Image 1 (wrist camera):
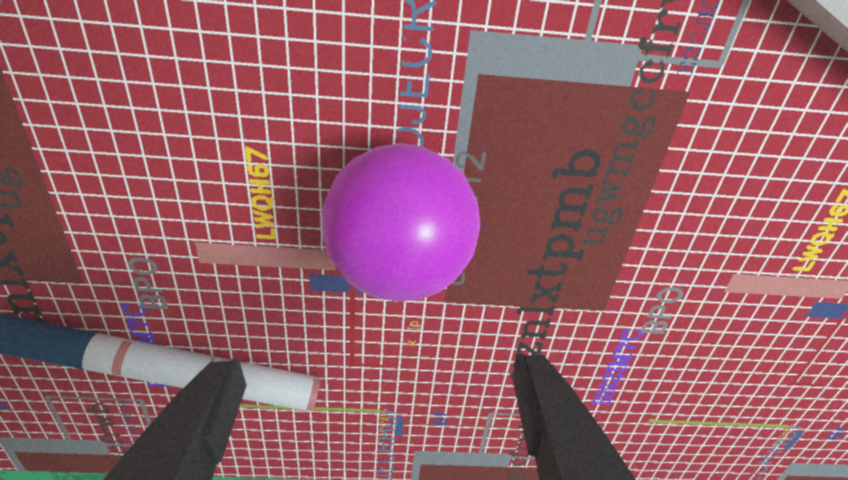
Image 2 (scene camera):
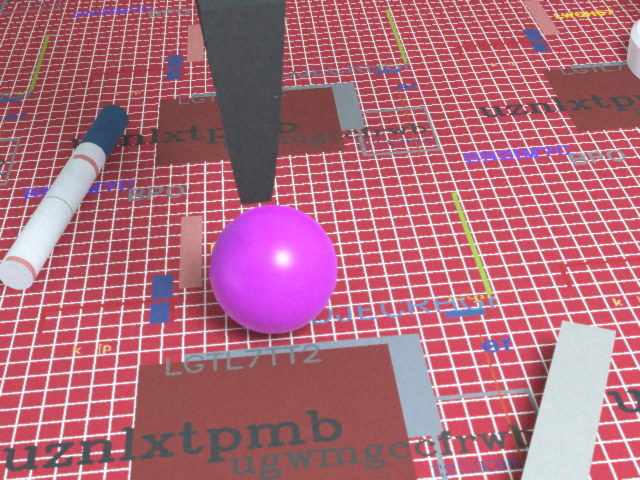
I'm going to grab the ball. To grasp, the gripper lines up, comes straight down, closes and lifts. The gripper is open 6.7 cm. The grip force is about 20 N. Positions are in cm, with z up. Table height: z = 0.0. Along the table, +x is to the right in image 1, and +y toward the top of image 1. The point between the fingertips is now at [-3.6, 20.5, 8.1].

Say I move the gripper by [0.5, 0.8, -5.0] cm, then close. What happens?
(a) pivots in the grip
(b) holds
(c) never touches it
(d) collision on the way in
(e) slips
b
